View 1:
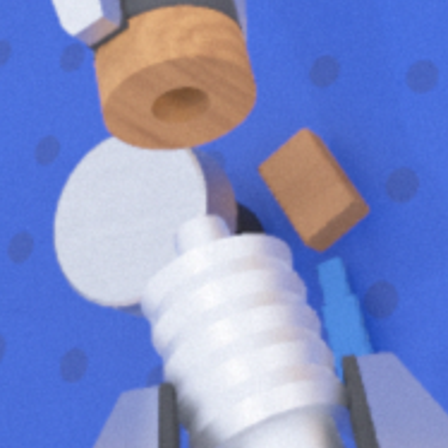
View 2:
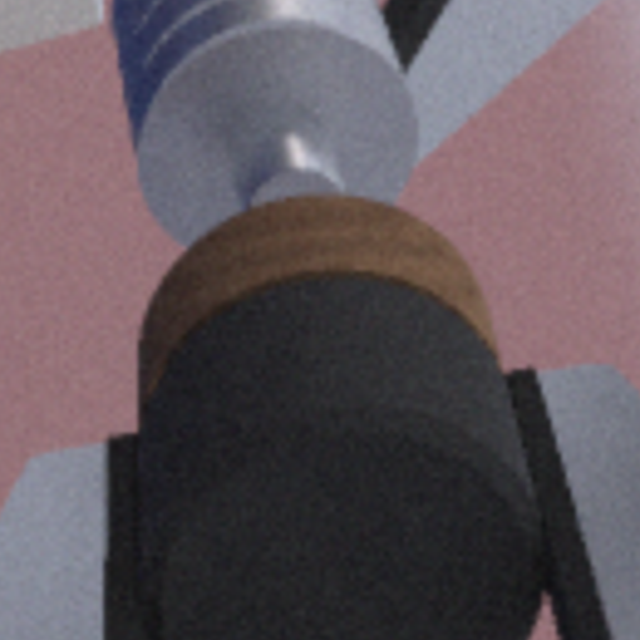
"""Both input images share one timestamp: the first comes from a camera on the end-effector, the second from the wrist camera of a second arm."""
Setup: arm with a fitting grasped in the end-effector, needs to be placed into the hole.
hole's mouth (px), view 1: (180, 105)
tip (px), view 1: (198, 230)
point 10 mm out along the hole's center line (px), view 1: (193, 163)
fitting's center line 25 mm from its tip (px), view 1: (261, 400)
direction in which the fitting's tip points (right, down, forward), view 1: [-0.36, -0.72, 0.59]
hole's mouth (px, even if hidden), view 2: (315, 353)
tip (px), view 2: (296, 213)
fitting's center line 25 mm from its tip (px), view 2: (247, 28)
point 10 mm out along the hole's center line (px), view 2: (304, 270)
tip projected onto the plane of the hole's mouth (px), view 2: (317, 371)
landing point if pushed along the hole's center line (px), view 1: (174, 109)
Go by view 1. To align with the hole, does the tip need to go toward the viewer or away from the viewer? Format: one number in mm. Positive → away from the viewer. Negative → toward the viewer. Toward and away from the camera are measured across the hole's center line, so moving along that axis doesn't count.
-1
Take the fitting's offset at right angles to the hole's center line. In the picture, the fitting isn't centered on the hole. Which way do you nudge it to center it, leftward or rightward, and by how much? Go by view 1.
Rightward, 1 mm
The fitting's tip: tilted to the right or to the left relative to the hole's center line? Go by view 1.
left
